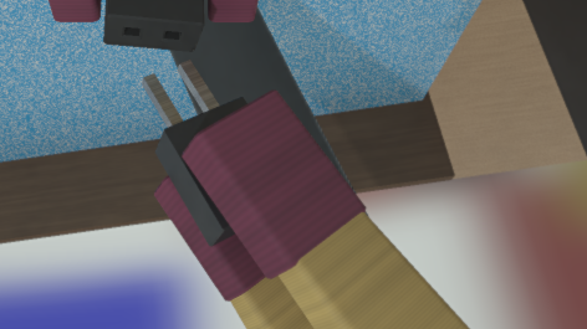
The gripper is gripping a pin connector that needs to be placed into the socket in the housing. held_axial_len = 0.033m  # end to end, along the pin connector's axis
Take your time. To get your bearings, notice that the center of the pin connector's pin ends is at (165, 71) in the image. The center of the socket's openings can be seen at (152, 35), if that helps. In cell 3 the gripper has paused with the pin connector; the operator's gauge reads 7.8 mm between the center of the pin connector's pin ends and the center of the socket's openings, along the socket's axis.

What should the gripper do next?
Tilt the pin connector's back end 29 deg left, pivoting on its tip. Twist it 3 deg counterclockwise, as seen from its back end. Move the pin connector 3 mm left and 1 mm to the near side. Then slide it straight in.
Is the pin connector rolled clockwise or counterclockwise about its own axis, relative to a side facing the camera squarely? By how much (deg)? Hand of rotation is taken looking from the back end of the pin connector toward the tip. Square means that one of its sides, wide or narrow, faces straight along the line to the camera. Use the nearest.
26 deg clockwise
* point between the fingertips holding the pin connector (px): (209, 144)
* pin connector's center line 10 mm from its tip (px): (191, 113)
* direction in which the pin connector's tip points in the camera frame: [-0.49, -0.80, 0.36]
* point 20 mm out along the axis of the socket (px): (150, 128)
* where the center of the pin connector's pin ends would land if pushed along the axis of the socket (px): (166, 37)
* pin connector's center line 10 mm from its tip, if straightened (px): (165, 119)
